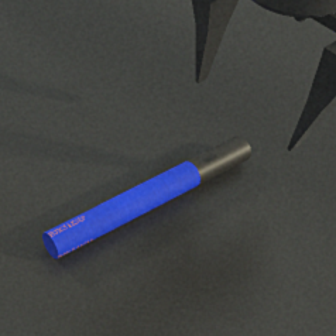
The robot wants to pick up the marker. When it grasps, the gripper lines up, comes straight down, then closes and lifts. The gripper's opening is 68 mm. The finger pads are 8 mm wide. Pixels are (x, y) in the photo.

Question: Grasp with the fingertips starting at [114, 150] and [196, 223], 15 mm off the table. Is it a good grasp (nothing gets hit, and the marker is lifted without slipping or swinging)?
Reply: No.
